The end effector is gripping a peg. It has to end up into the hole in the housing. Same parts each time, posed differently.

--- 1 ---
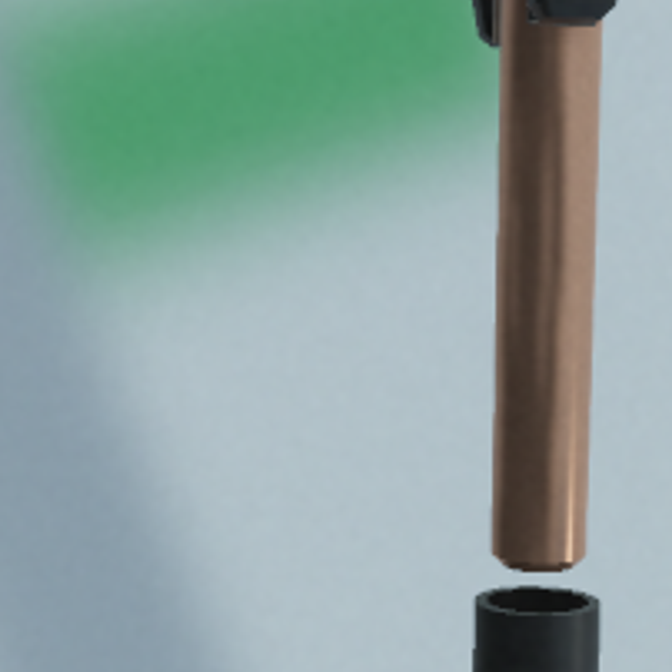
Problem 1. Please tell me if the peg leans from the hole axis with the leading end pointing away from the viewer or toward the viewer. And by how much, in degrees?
0°
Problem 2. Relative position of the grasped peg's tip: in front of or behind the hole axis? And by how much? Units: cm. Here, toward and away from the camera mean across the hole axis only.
0.0 cm

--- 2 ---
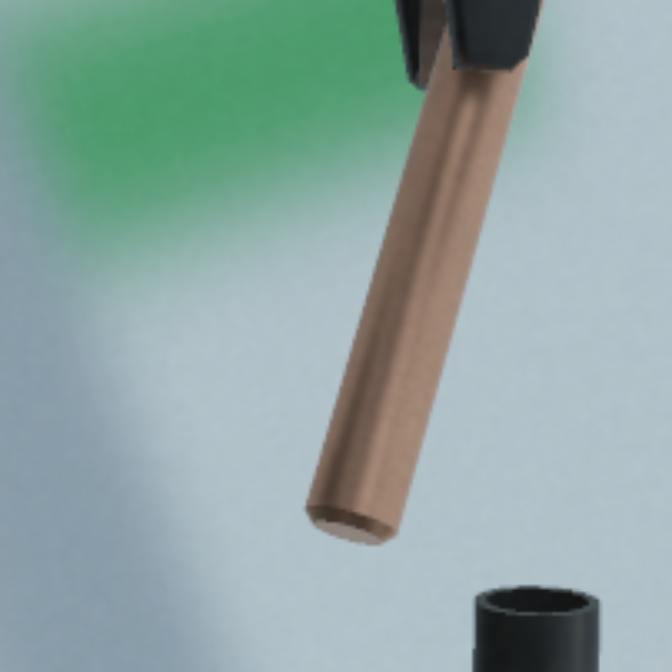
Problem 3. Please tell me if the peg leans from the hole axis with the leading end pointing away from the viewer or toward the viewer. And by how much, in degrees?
Toward, 24°
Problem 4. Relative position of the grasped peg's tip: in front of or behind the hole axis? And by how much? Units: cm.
In front, 0.5 cm

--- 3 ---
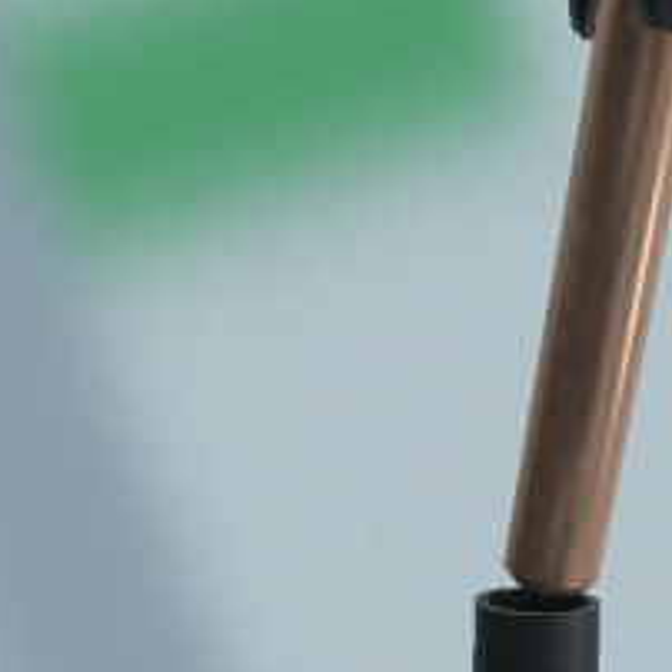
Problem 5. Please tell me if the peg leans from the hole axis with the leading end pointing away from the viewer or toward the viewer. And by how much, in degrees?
Away, 7°
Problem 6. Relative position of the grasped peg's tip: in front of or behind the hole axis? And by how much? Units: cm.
In front, 0.3 cm

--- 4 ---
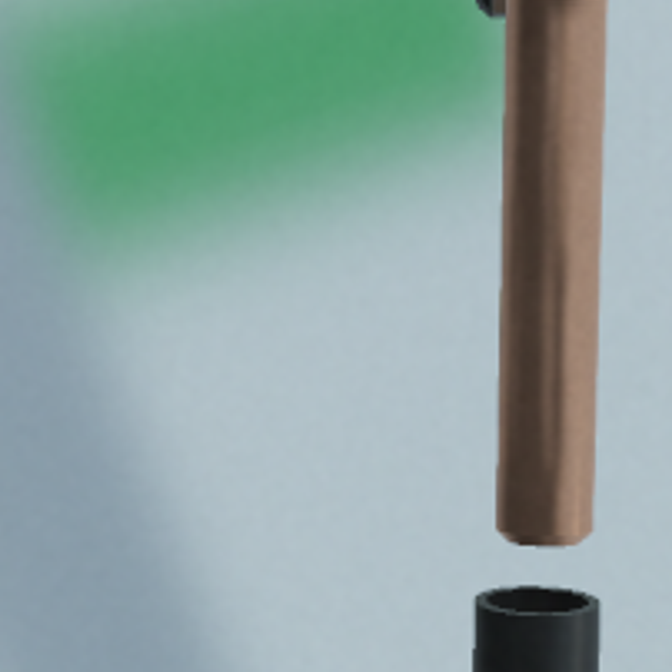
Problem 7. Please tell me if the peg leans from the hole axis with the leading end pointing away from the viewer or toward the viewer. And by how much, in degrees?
Toward, 4°
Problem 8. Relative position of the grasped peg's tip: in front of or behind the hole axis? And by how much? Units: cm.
In front, 0.3 cm

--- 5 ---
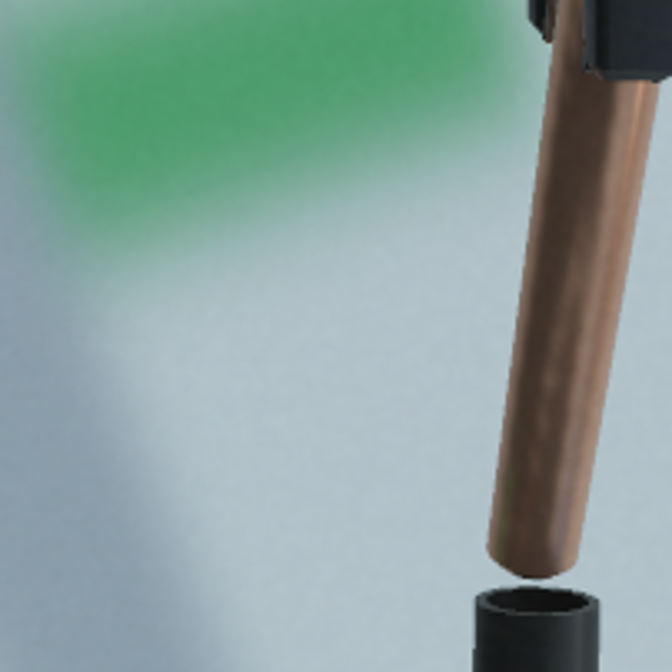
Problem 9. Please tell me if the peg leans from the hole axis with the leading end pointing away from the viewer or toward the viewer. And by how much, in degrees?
Away, 20°
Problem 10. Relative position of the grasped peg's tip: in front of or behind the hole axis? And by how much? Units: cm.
Behind, 0.5 cm

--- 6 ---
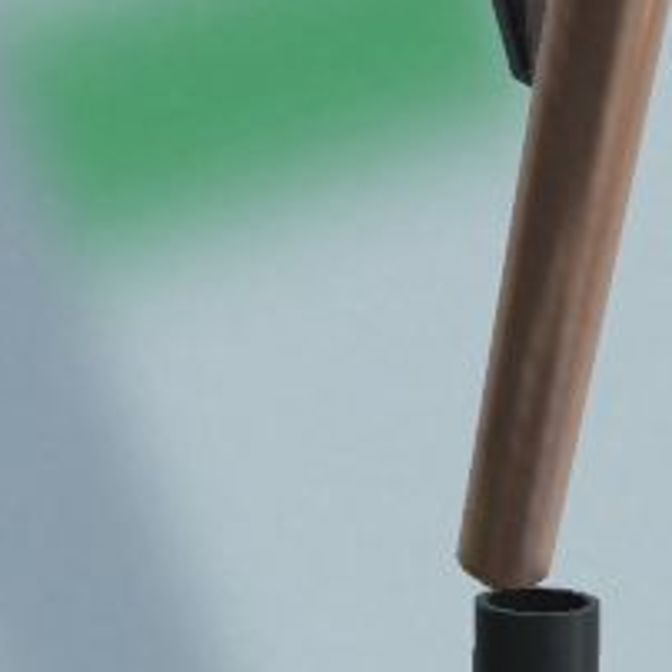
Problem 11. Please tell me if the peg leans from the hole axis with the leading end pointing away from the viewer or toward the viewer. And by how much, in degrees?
Away, 22°
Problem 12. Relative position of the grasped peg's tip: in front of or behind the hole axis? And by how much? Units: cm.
In front, 0.1 cm

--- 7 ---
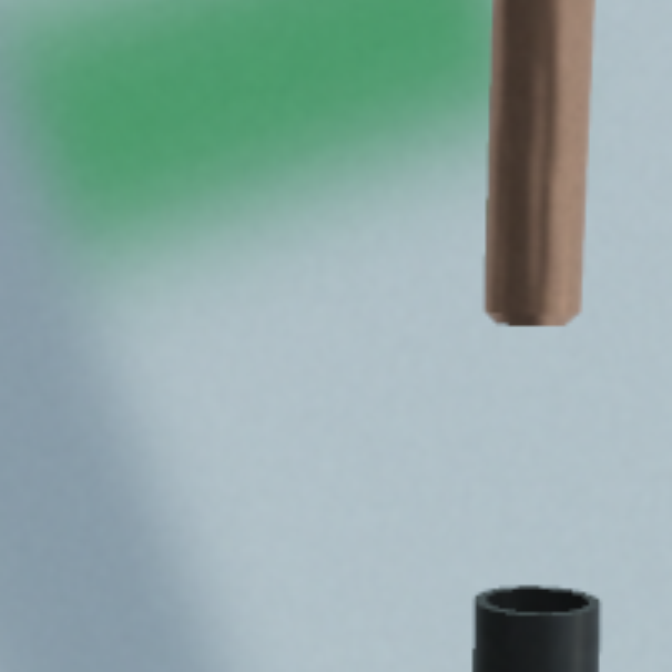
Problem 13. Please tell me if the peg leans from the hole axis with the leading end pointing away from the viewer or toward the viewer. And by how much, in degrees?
Away, 3°
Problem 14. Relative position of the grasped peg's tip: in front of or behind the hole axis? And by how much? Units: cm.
Behind, 0.1 cm

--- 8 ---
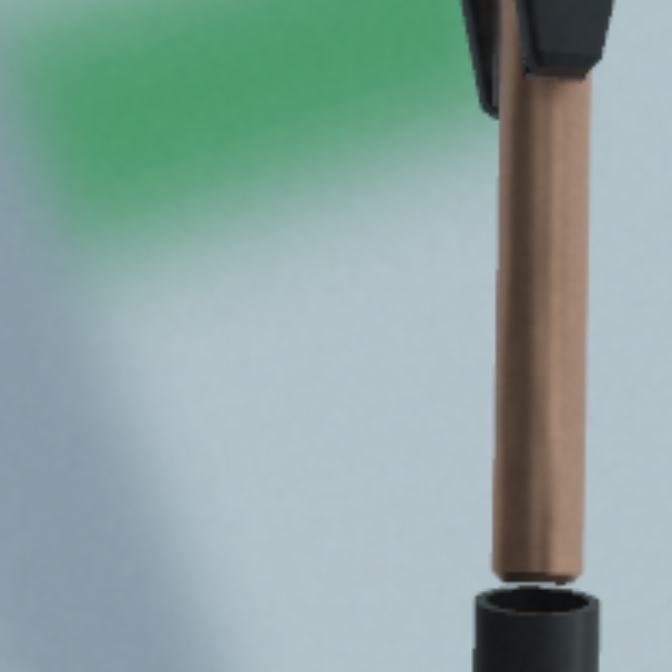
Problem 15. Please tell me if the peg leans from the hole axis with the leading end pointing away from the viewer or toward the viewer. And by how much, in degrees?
Toward, 12°
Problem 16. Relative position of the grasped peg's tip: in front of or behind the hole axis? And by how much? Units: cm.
Behind, 0.4 cm
